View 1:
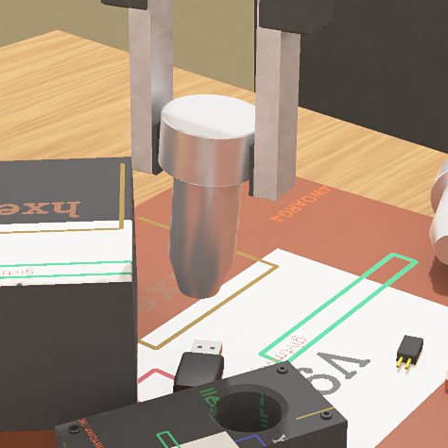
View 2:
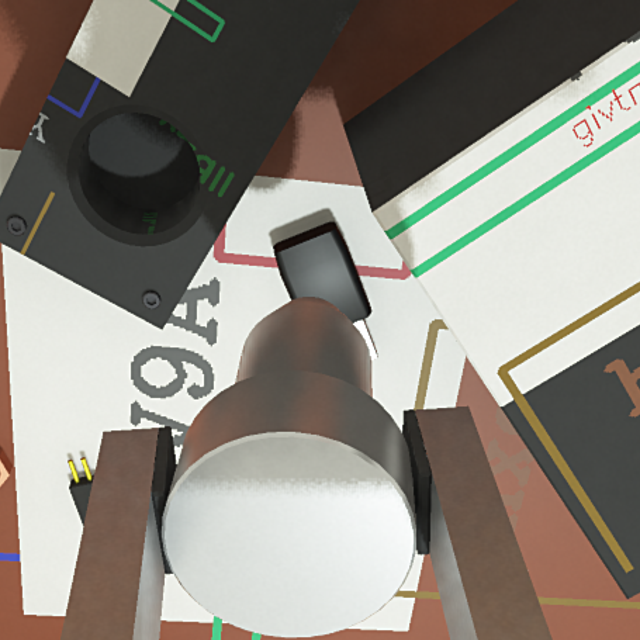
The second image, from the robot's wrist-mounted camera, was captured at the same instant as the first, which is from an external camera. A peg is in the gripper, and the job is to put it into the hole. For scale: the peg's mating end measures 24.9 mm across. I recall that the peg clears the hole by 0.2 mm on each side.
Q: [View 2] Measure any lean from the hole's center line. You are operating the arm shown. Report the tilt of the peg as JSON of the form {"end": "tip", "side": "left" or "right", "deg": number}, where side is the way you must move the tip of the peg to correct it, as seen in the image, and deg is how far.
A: {"end": "tip", "side": "left", "deg": 5}
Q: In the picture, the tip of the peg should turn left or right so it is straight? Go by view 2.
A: left
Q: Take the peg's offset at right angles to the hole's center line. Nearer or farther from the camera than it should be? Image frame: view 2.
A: farther
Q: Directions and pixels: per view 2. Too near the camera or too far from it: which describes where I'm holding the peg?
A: Too far from it.
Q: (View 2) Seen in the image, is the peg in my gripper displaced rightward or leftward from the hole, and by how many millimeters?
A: Rightward, 36.3 mm
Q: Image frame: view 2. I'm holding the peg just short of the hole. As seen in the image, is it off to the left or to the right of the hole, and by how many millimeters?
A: To the right, 36.3 mm
